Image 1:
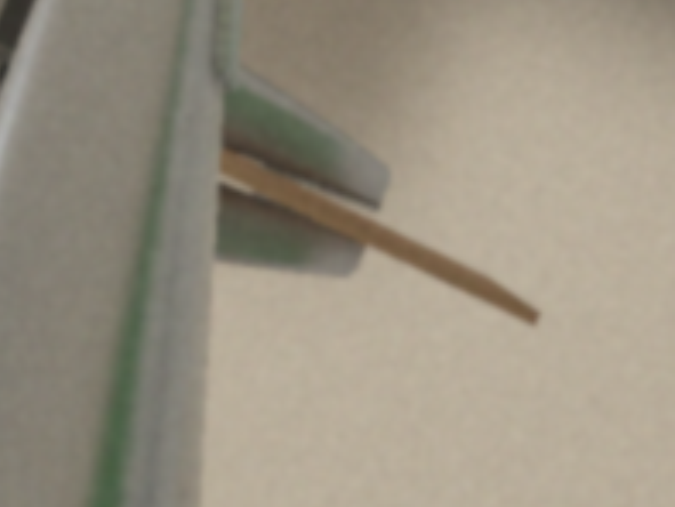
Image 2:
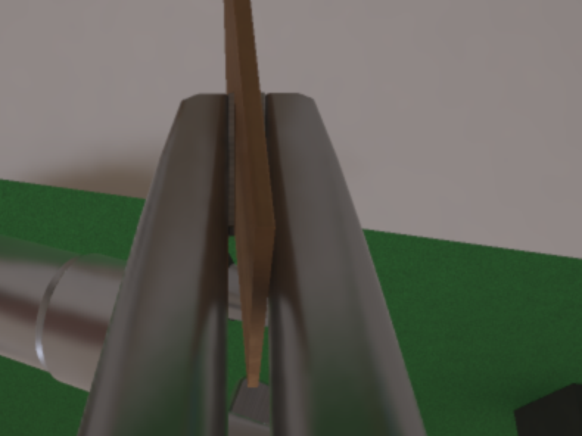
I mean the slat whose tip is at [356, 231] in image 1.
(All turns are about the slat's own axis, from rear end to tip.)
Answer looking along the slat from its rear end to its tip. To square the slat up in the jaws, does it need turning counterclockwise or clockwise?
Clockwise
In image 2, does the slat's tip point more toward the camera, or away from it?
Away
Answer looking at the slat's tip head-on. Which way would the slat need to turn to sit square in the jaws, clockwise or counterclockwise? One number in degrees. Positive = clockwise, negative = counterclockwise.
-5
